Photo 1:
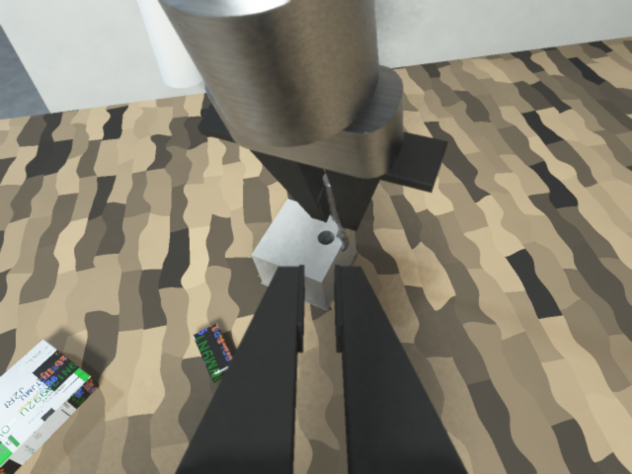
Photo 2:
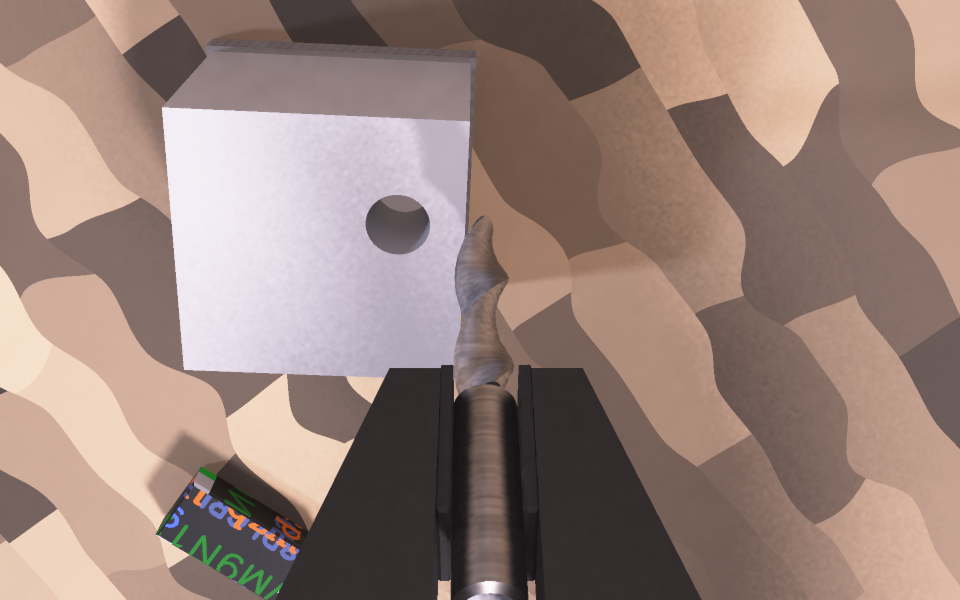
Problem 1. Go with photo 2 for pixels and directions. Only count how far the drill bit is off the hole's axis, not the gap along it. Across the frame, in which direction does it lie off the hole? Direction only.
right
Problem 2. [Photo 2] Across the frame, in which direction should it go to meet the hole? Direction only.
left
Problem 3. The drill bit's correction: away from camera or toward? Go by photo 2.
Toward the camera.
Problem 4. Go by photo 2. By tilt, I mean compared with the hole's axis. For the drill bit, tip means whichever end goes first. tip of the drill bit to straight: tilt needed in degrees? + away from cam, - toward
+9°
